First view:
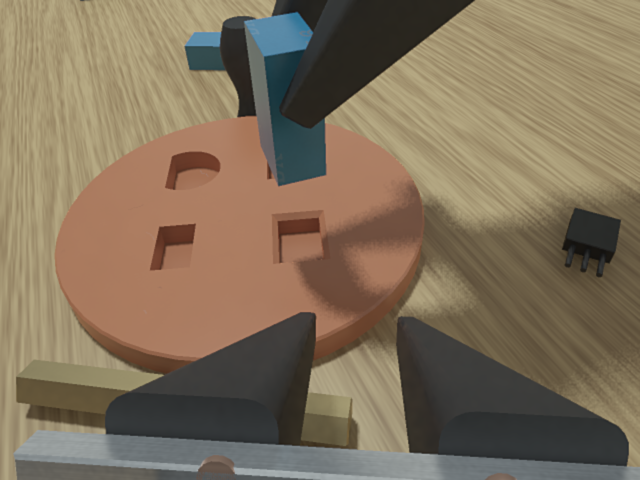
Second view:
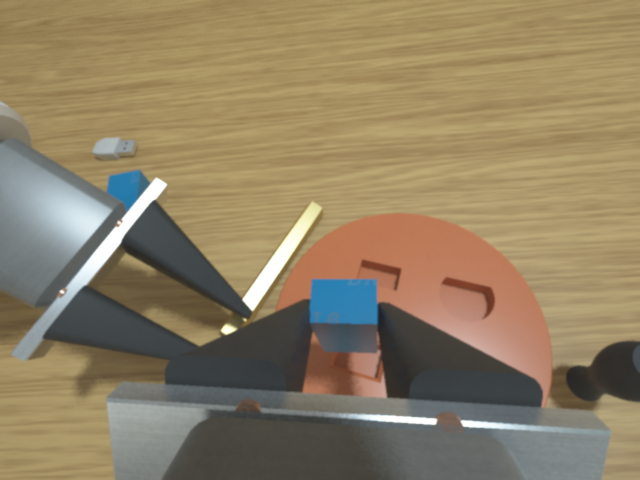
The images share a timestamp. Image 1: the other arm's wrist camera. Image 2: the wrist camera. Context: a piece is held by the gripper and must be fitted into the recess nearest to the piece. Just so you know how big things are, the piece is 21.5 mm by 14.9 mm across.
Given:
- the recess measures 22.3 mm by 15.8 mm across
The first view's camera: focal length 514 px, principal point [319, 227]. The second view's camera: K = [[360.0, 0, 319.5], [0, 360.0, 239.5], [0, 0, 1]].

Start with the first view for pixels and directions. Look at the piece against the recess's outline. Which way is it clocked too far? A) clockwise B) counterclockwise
B
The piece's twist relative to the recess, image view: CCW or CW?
CCW
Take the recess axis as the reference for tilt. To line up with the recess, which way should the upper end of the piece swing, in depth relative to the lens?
Away from the lens
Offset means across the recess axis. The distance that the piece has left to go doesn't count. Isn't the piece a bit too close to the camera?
Yes
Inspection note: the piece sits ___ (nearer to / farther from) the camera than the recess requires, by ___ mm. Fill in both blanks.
Nearer to, 4 mm
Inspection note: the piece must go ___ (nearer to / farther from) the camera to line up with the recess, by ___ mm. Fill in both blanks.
Farther from, 4 mm
